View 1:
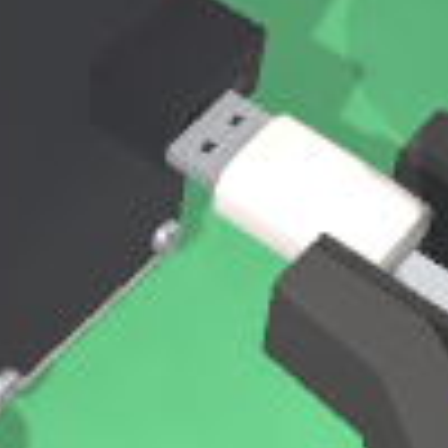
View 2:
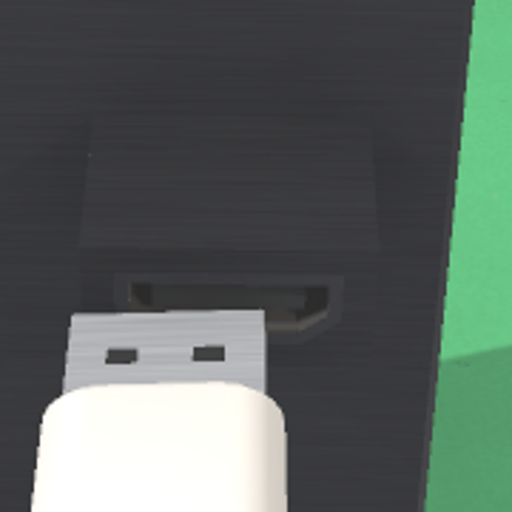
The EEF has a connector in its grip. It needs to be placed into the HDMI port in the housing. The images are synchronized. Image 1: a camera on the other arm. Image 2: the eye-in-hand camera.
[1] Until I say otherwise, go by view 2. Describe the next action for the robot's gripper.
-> Turn the connector 4° clockwise, as seen from its back end. Shift the connector 4.2 mm right and 2.4 mm to the near side. Then push it straight in.
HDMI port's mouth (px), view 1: [216, 100]
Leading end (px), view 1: [196, 128]
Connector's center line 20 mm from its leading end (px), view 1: [313, 203]
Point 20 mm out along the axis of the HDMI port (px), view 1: [333, 173]
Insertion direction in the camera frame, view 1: [-0.76, -0.54, 0.37]
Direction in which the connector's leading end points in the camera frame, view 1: [-0.76, -0.54, 0.37]
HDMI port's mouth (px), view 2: [228, 308]
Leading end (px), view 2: [169, 331]
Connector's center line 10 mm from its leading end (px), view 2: [163, 441]
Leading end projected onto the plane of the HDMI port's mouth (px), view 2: [170, 329]
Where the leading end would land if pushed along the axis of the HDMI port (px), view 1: [196, 127]
